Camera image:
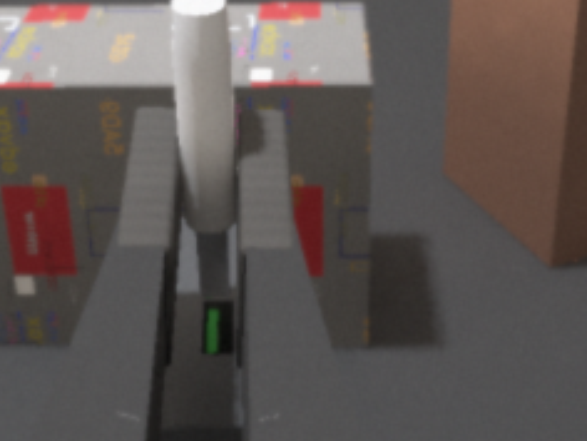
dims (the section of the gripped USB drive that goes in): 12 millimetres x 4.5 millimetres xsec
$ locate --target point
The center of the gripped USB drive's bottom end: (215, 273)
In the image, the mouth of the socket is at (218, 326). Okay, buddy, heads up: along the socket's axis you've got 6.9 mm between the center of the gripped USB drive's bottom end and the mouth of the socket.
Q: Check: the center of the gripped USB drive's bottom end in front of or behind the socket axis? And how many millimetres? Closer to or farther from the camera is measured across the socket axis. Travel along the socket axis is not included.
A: Behind, 4.0 mm
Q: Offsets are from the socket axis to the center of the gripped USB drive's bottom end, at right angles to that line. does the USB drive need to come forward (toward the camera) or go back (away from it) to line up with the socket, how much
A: forward, 4.0 mm
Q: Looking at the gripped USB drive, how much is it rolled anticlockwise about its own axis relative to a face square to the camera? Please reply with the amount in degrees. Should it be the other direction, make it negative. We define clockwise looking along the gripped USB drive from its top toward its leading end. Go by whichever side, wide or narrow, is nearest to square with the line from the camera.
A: -3
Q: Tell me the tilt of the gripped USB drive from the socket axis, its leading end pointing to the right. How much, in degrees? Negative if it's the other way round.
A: 0
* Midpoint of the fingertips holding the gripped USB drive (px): (210, 163)
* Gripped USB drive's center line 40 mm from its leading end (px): (201, 35)
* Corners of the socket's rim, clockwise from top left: (202, 300), (234, 299), (234, 353), (200, 354)
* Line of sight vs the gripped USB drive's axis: 53°
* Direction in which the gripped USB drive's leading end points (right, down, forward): [0.03, 0.90, 0.43]
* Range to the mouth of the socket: 16.8 cm
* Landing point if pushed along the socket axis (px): (217, 309)
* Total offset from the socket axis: 4.0 mm
